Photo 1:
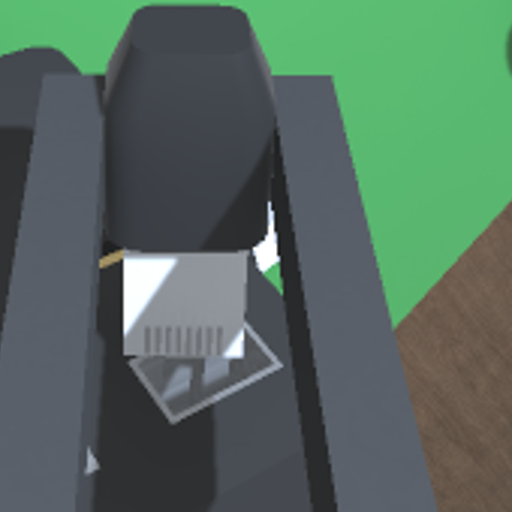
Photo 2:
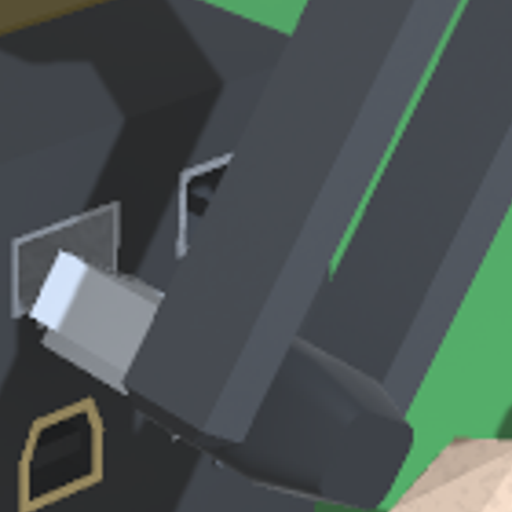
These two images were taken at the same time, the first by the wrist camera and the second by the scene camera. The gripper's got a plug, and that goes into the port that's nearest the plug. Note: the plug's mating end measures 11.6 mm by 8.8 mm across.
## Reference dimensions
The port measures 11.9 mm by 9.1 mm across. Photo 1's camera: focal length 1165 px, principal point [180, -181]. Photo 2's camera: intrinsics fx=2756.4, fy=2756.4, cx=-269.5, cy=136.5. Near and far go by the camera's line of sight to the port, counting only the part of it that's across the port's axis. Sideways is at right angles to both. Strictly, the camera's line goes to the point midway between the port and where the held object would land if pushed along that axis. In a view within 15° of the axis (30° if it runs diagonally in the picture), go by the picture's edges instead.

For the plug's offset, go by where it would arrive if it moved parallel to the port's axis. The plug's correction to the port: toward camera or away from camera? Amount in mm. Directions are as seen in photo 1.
Toward camera, 2.3 mm.
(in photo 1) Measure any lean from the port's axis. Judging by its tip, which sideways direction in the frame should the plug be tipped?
Left
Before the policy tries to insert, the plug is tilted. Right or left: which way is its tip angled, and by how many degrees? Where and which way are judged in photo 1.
Right, 2 degrees
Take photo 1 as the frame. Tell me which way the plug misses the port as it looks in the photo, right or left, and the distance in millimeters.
Left, 2.6 millimeters
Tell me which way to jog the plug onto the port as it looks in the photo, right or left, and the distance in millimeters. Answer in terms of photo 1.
Right, 2.6 millimeters
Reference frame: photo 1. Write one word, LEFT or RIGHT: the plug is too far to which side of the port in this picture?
LEFT
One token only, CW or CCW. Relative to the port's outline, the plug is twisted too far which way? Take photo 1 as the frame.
CW
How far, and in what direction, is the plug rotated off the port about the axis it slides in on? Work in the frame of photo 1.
32 degrees clockwise
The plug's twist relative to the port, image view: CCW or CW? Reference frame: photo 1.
CW
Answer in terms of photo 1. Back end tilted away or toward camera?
away
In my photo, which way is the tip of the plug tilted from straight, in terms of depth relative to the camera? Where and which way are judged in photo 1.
Toward the camera
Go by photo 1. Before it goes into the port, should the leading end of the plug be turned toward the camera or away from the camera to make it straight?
away
